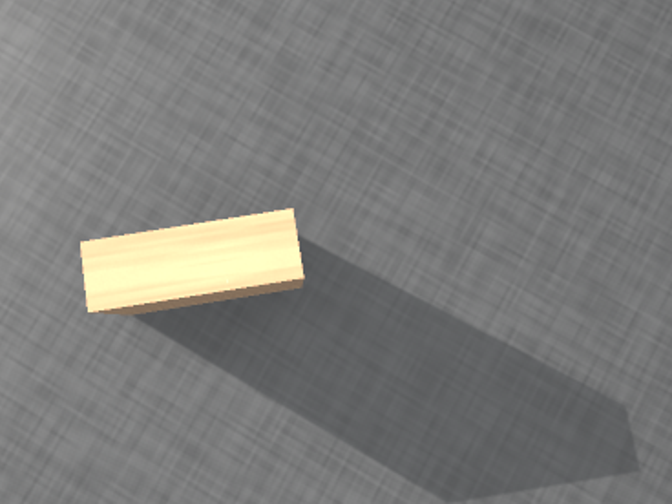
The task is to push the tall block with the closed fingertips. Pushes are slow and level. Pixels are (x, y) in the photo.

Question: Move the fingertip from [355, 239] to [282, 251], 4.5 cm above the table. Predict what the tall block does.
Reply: It slides along with almost no turn.
